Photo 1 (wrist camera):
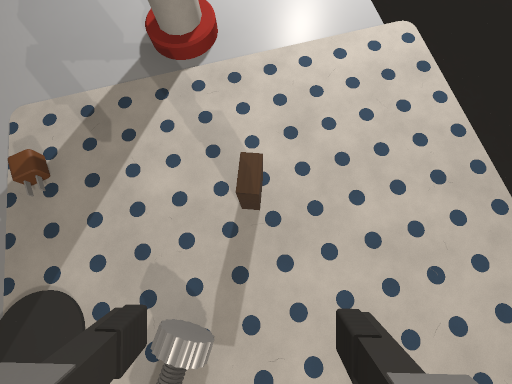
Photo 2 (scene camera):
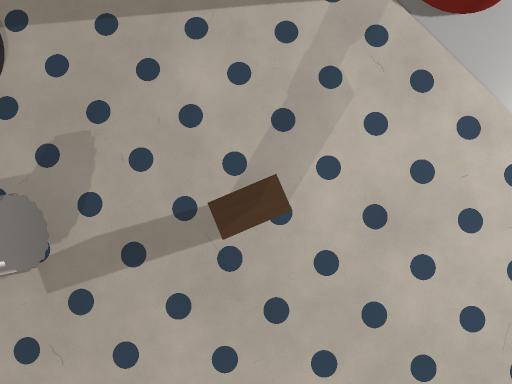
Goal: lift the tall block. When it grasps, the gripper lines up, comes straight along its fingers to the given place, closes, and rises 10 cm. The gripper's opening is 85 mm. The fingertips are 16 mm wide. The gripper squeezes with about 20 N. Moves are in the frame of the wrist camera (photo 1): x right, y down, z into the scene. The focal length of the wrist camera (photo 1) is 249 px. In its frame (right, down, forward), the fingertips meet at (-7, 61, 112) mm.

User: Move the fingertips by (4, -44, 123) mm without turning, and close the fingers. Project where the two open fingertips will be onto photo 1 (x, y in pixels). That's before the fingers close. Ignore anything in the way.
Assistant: (208, 209) and (298, 210)

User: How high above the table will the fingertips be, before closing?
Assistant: 28 mm

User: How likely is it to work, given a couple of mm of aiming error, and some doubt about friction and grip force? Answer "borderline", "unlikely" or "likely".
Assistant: borderline

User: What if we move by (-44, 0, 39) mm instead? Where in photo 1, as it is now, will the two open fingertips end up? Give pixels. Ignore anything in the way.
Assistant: (103, 291) and (241, 293)

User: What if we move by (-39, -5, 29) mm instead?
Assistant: (102, 290) and (250, 292)

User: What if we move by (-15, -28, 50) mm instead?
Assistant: (158, 242) and (288, 243)
